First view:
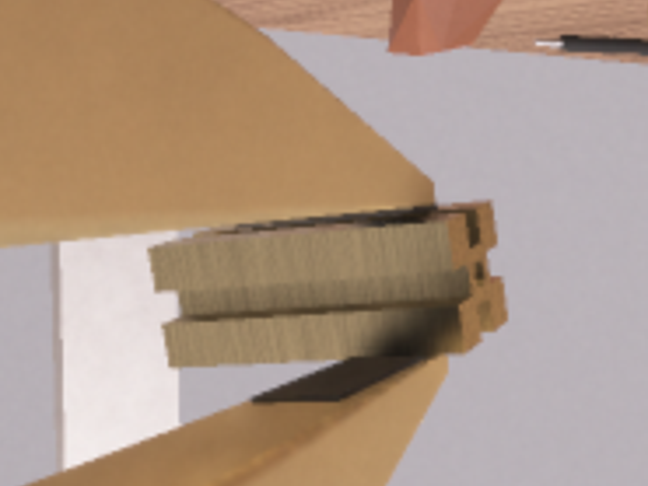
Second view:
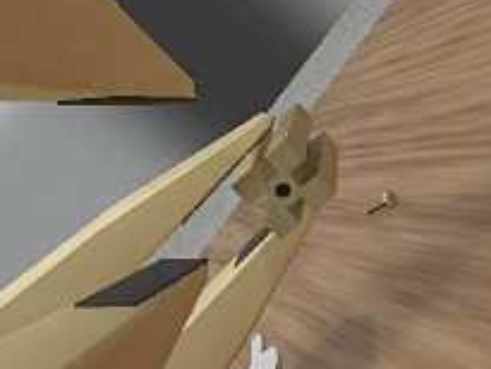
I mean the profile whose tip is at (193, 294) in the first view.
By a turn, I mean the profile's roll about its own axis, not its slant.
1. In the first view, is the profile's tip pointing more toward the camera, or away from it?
away
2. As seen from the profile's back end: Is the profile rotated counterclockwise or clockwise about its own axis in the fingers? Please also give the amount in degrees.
7° counterclockwise
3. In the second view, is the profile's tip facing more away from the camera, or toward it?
toward
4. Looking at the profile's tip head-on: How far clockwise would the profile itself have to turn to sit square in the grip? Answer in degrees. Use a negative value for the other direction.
-7
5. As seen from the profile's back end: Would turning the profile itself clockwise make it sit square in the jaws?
yes
